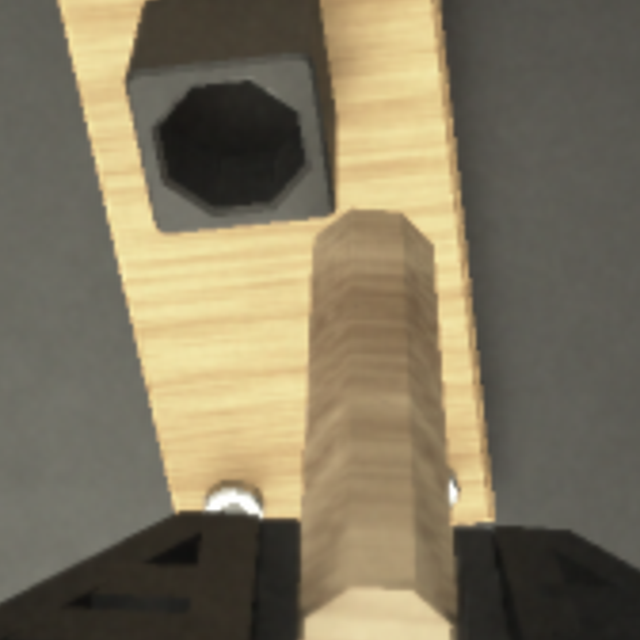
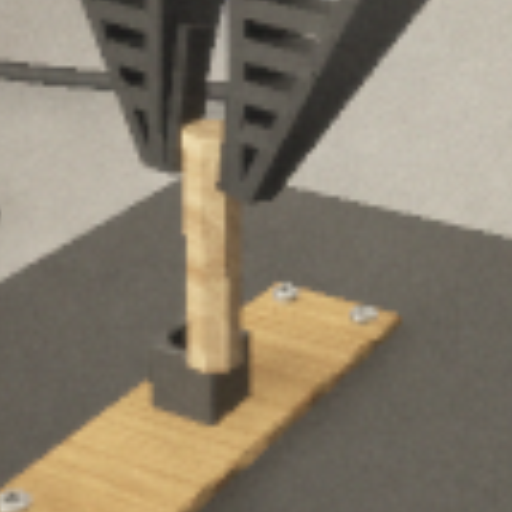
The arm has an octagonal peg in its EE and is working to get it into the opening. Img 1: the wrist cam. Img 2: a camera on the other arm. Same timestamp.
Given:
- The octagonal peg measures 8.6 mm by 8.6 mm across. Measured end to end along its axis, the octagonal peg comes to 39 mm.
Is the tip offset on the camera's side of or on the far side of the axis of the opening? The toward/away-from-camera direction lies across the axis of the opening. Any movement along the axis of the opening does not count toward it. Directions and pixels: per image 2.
camera's side

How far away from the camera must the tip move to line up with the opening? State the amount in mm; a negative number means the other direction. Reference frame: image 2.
12.3

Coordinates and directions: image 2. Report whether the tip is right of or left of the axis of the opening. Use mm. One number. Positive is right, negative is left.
2.4

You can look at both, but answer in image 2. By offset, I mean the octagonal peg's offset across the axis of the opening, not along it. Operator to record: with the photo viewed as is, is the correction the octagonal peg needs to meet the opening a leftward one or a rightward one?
Leftward
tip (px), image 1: (372, 258)
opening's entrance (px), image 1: (232, 148)
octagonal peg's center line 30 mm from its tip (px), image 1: (375, 529)
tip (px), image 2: (215, 360)
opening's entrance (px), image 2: (200, 335)
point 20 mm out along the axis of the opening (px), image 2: (197, 228)
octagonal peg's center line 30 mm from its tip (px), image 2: (212, 188)
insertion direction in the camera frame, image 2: [-0.03, 0.88, 0.48]
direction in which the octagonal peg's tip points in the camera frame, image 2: [-0.03, 0.88, 0.48]
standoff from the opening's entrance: 2.1 mm
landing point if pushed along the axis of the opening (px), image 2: (215, 371)
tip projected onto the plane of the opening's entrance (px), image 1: (372, 243)
